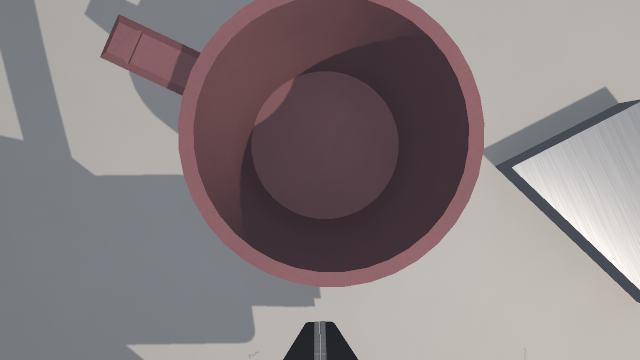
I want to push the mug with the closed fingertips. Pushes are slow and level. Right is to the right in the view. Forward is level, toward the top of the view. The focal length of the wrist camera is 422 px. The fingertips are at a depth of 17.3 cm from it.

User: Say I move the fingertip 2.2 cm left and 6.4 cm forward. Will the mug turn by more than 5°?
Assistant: Yes
